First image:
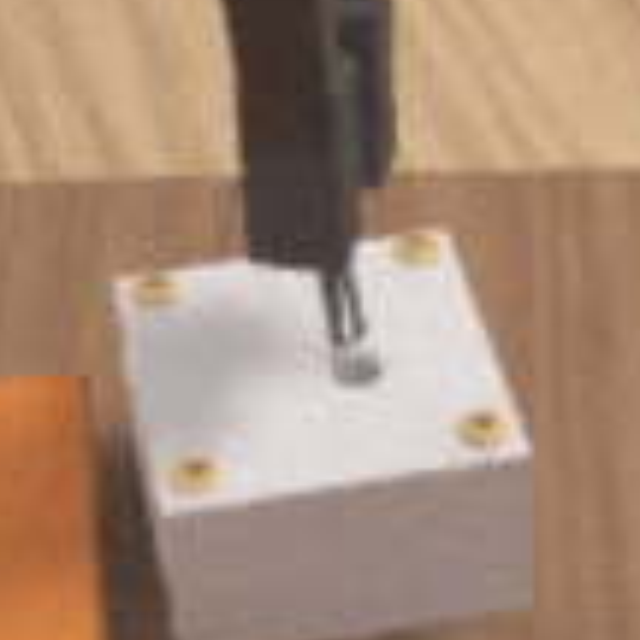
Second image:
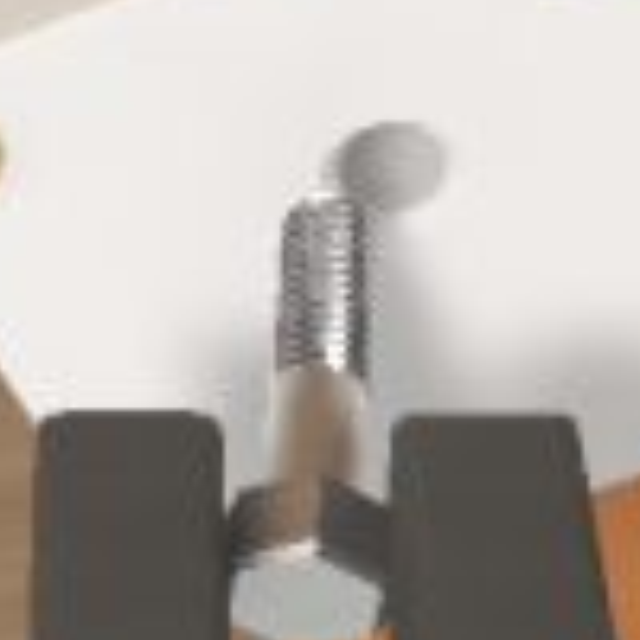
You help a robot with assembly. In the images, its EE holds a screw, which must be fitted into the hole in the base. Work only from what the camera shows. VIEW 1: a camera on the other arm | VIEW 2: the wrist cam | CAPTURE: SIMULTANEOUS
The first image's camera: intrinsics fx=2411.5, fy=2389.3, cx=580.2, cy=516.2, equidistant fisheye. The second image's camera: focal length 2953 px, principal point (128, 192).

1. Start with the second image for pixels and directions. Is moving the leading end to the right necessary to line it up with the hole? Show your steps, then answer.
Leading end at (328, 223), hole at (393, 179)
Gap along the axis ≈ 2.0 mm
Pushed straight in, it lands at (326, 203)
Its miss has a component of 68.8 px to the left
Scale that way ≈ 15.9 px/mm
Offset = 68.8 / 15.9 = 4.3 mm
=> yes
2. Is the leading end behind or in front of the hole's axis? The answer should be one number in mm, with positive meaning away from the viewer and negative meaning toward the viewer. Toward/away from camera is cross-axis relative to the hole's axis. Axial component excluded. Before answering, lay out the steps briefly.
The second image: leading end at (328, 223), hole at (393, 179)
The first image: leading end at (348, 338), hole at (355, 368)
Let g be the gap along the axis, d the offset away from the second image's camera, and s the offset to the right in the second image
s ≈ -4.3 mm
In the second image it looks 2.3 mm out along the axis: 0.62 g + 0.78 d + 0.01 s = 2.3
In the first image it looks -0.8 mm across the axis (right is positive): -0.99 d - 0.15 s = -0.8
Solving: g = 1.9 mm, d = 1.5 mm
=> 1.5
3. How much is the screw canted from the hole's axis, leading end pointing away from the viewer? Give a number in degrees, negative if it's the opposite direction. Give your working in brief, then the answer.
Leading end at (328, 223)
20 mm back along its center line: (312, 477)
If it were straight, that would be at (348, 442)
The difference has a component of 35.0 px away from the viewer
At about 12.59 px/mm, that's 35.0 / 12.59 = 2.8 mm
Its tail end leans asin(2.8 / 20) = 8° that way, so its leading end points toward the viewer
=> -8
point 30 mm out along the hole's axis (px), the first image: (347, 197)
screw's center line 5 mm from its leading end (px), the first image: (343, 308)
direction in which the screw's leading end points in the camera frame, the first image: [0.11, 0.80, 0.59]
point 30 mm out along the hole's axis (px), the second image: (433, 515)
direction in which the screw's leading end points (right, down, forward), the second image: [0.09, -0.73, 0.68]
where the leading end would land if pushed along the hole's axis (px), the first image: (349, 348)
